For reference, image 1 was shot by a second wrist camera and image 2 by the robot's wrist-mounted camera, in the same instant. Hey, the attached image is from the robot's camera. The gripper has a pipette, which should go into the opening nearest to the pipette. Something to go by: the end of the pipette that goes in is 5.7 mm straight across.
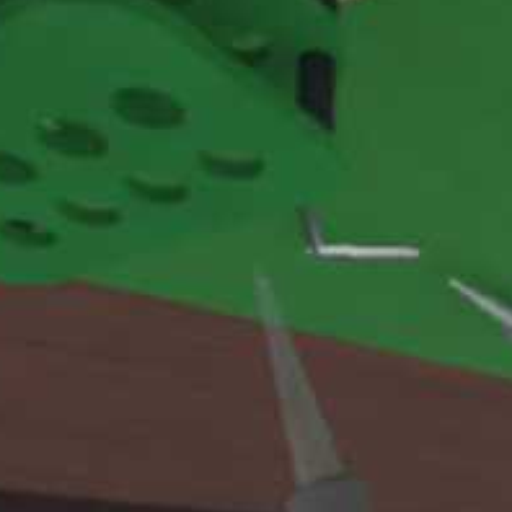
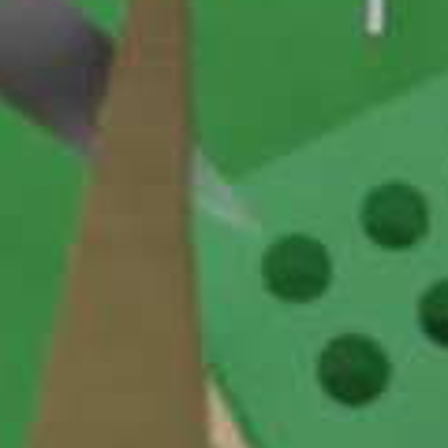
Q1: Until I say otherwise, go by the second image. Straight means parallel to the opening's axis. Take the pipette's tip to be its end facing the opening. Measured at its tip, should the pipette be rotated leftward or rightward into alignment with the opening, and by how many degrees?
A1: Leftward, 18°
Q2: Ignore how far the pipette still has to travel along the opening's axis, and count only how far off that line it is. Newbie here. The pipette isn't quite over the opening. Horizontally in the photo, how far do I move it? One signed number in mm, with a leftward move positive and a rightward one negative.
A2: -4 mm
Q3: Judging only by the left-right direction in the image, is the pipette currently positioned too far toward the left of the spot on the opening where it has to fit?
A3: Yes
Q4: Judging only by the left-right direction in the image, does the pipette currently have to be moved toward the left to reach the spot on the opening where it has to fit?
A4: No
